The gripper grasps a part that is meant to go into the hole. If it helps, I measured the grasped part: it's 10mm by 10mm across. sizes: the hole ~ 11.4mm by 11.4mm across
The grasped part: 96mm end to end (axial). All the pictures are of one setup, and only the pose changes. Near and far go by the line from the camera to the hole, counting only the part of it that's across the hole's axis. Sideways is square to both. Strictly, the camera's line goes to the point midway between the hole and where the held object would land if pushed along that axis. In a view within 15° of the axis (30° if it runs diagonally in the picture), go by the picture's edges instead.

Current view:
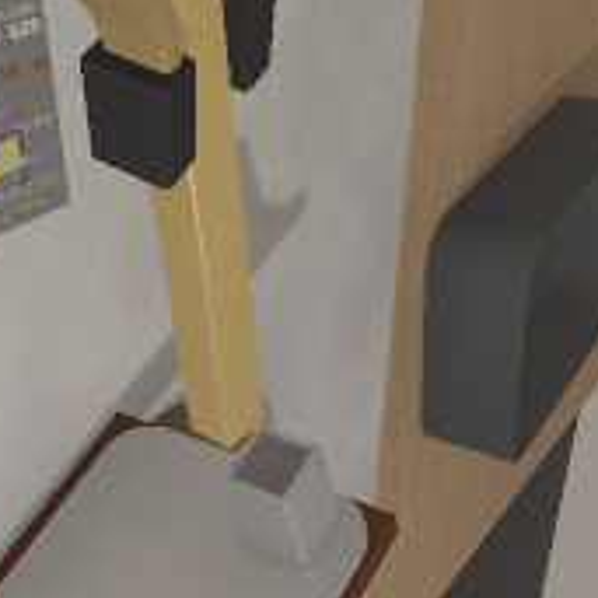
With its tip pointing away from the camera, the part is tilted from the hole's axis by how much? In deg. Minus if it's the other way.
-8
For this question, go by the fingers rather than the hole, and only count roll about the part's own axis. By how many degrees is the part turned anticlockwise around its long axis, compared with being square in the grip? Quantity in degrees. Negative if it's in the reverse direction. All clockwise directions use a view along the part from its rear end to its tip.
-11
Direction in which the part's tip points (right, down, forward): [0.13, 0.76, 0.63]
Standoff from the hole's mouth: 9.3 mm

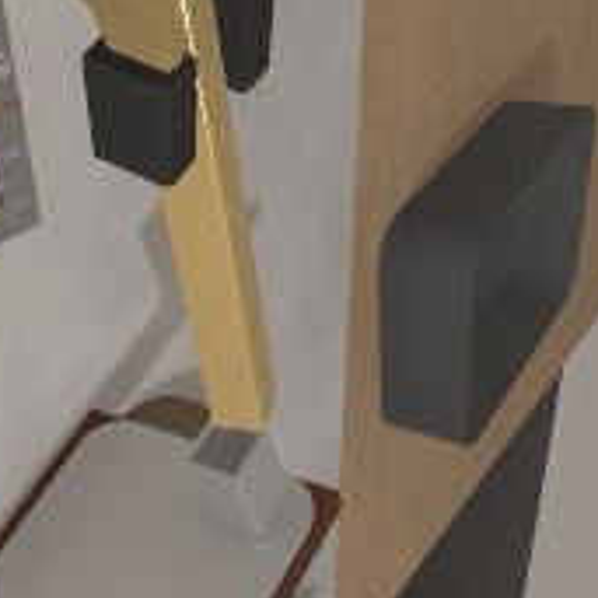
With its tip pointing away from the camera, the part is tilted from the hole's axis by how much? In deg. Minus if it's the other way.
-7
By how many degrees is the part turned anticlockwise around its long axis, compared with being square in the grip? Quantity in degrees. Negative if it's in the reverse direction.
16
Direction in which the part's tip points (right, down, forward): [0.18, 0.73, 0.66]
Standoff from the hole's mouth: 23.4 mm

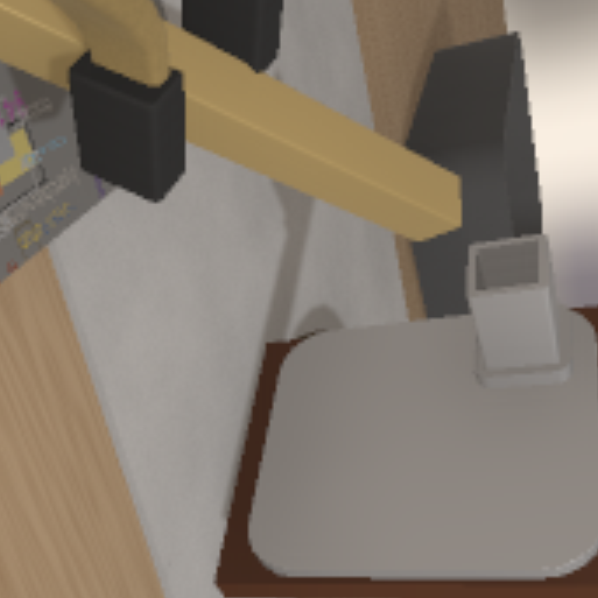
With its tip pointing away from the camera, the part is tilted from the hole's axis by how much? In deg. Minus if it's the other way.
21
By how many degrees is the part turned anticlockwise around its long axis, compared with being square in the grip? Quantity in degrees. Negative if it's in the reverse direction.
9
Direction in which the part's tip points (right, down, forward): [0.76, 0.14, 0.63]
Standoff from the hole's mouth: 14.0 mm

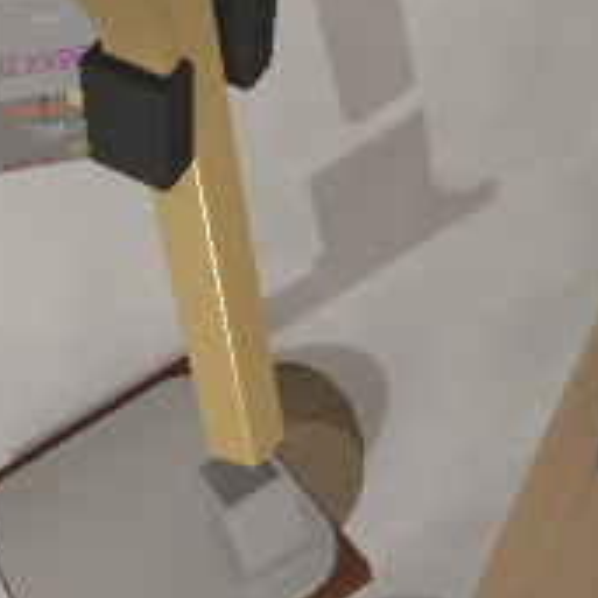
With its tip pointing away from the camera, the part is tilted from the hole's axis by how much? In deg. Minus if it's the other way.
-16
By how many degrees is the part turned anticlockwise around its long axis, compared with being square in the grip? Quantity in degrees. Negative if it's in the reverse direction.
1
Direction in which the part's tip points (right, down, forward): [0.19, 0.82, 0.53]
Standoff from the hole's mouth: 7.1 mm

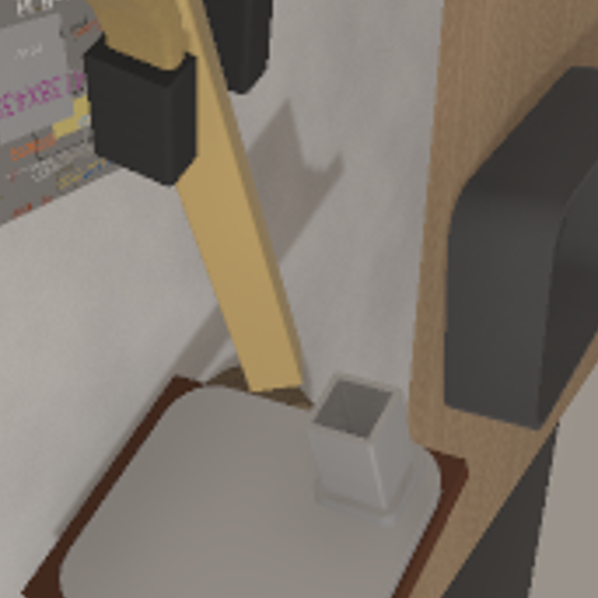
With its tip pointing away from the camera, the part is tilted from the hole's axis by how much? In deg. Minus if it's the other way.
0
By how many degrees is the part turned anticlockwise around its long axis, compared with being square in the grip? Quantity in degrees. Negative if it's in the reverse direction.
29
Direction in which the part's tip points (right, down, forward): [0.28, 0.60, 0.75]
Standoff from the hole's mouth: 7.3 mm

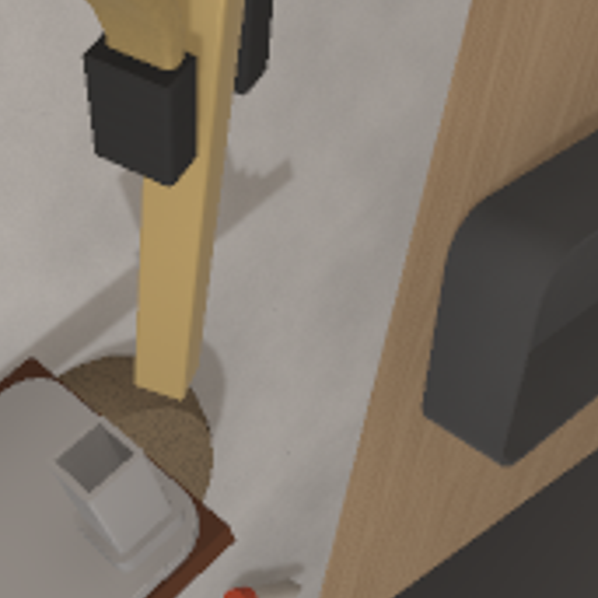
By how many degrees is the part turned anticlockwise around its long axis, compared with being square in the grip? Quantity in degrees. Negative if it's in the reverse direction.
11
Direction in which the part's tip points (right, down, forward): [-0.08, 0.60, 0.80]
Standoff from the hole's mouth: 4.1 mm

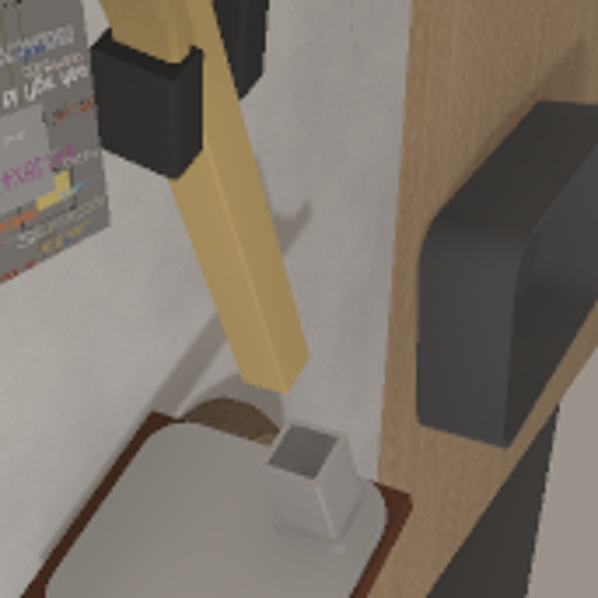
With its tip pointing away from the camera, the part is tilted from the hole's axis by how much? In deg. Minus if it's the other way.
0
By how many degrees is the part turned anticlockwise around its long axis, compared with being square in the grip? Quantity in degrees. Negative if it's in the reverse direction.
0
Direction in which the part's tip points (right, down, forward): [0.28, 0.60, 0.75]
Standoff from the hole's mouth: 26.9 mm

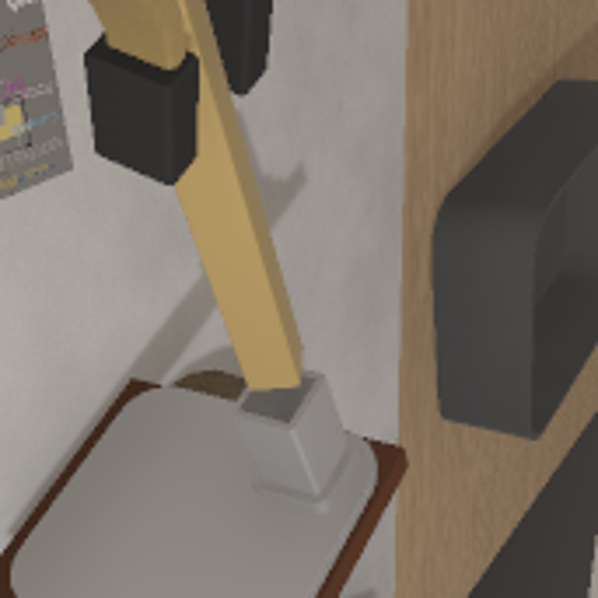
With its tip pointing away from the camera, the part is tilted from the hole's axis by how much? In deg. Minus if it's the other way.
3
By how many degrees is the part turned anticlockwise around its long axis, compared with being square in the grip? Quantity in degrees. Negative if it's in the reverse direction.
24
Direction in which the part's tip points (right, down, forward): [0.28, 0.60, 0.75]
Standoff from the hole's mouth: 4.7 mm
